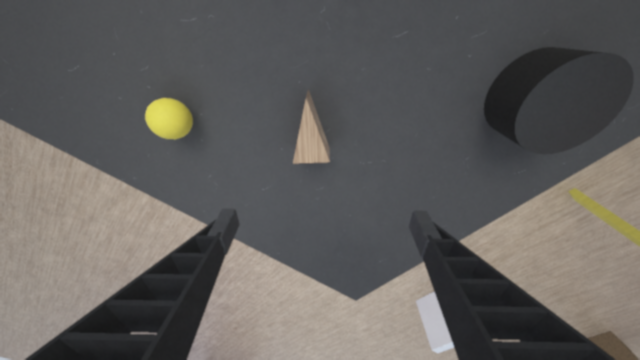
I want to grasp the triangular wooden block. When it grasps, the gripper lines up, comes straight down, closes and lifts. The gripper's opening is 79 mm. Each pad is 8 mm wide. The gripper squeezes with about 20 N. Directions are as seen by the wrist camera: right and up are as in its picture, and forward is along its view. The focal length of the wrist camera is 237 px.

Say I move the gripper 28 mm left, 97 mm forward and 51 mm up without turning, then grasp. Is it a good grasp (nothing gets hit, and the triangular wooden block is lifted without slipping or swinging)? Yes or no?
Yes

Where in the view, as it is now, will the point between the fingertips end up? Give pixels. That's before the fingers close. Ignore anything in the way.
(290, 141)
